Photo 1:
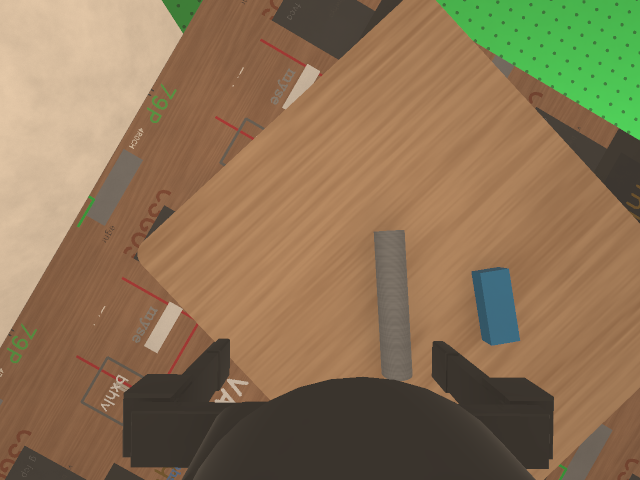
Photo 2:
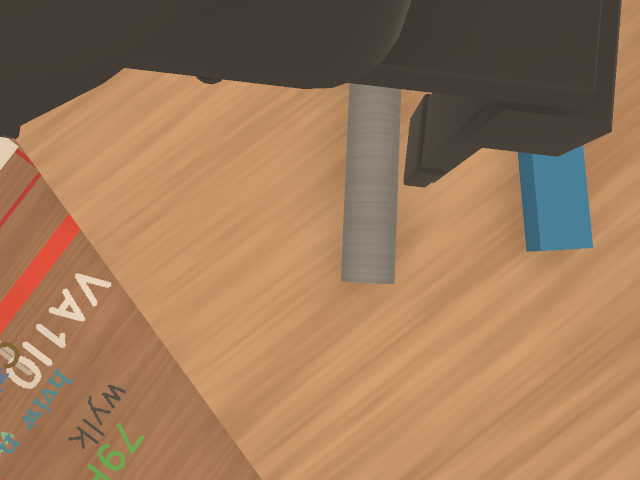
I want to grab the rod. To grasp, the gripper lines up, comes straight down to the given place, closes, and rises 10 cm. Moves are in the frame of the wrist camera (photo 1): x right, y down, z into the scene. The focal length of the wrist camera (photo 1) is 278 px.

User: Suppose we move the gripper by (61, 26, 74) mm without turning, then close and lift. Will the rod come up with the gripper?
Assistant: Yes
